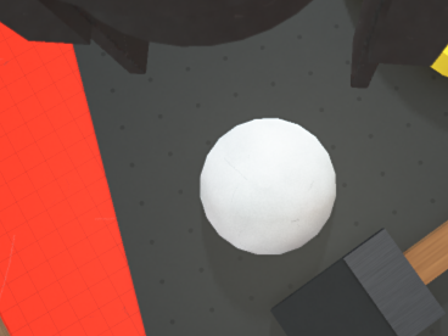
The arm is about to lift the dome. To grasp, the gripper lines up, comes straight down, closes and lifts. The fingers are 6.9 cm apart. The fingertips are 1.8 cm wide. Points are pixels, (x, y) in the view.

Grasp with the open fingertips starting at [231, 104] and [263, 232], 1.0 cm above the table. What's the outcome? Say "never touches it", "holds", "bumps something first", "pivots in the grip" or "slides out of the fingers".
bumps something first
